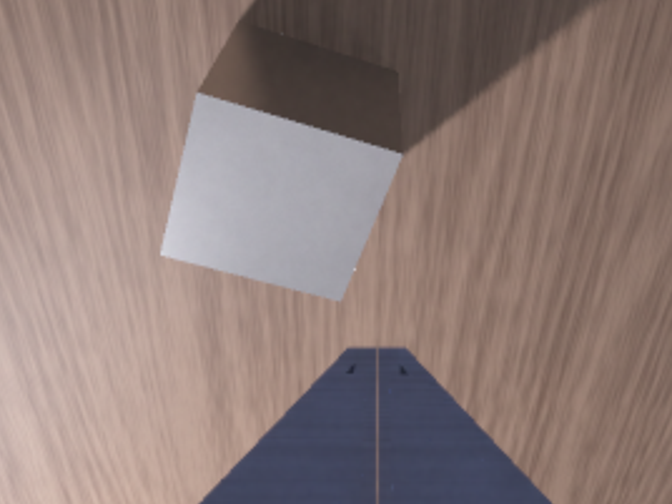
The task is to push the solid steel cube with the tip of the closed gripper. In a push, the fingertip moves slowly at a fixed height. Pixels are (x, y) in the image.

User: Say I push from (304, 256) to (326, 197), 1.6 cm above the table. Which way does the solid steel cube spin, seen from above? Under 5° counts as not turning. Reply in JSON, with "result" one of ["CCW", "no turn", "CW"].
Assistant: {"result": "CCW"}
